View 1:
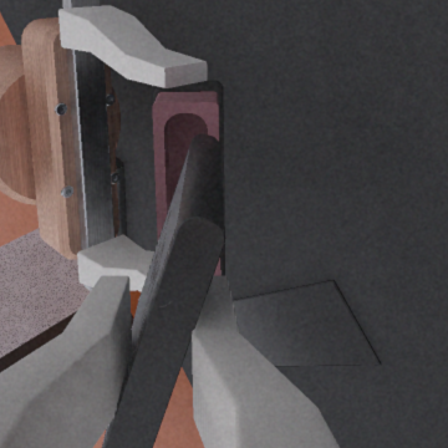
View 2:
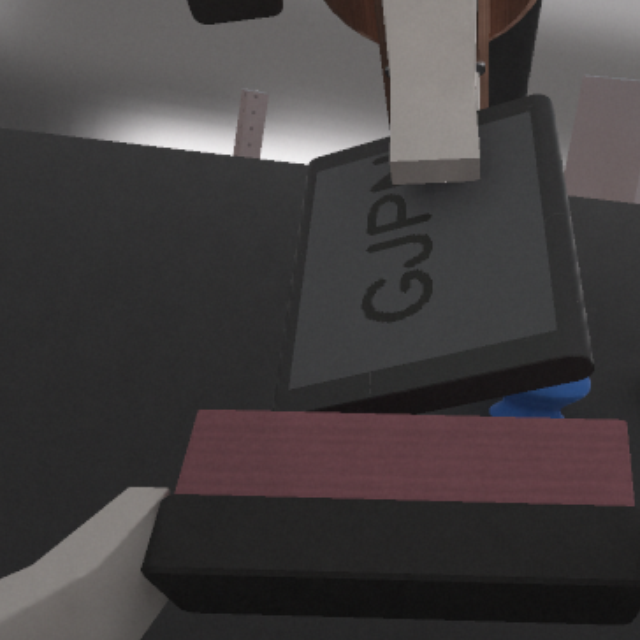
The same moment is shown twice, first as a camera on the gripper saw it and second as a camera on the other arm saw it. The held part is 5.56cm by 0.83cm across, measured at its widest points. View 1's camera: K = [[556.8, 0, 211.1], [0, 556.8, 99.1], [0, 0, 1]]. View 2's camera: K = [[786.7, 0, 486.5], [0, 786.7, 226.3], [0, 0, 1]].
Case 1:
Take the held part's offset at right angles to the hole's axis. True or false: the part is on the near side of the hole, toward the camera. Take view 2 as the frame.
True
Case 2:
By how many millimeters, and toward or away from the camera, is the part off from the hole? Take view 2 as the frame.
3 mm toward the camera.
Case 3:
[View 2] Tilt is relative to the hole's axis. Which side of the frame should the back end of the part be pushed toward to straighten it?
Right
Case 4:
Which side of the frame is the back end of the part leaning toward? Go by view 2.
Left
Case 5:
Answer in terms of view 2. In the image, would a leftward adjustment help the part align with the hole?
Yes
